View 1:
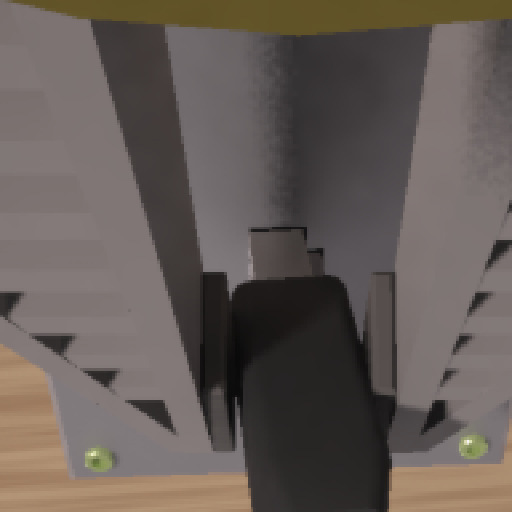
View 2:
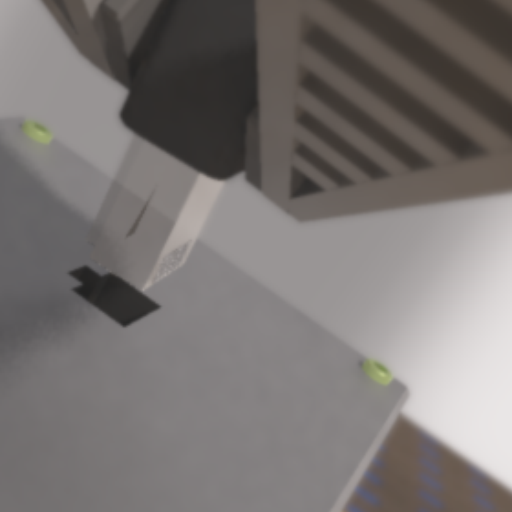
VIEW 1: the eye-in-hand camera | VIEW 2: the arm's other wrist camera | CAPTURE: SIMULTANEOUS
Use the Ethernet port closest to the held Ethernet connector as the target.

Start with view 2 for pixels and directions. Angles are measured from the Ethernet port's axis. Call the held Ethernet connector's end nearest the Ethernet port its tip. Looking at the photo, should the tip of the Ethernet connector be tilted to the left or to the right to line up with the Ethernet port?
To the left.
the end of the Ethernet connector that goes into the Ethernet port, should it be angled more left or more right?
left
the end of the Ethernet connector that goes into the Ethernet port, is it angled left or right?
right
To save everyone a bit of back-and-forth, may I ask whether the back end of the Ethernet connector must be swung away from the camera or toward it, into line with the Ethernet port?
Away
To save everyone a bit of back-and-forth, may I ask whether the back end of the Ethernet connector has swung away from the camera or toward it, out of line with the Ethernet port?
Toward
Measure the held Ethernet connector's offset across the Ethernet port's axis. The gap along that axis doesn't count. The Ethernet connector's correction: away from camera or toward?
Away from the camera.
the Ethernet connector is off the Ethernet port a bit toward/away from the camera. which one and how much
toward, 4 mm
